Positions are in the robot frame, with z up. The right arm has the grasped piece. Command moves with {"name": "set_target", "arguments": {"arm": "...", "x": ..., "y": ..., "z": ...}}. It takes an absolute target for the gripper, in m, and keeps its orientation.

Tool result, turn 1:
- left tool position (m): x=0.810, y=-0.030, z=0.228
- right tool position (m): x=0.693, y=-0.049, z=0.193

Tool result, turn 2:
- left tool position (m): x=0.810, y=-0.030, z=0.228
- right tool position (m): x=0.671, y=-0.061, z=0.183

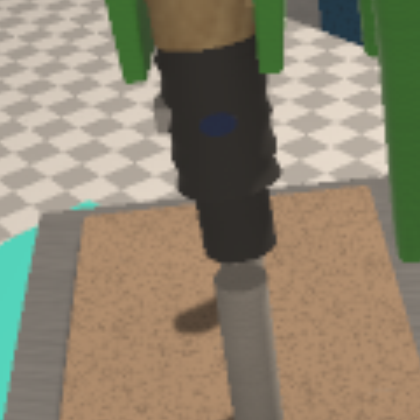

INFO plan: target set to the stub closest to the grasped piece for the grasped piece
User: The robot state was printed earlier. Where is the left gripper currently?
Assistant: x=0.810, y=-0.030, z=0.228
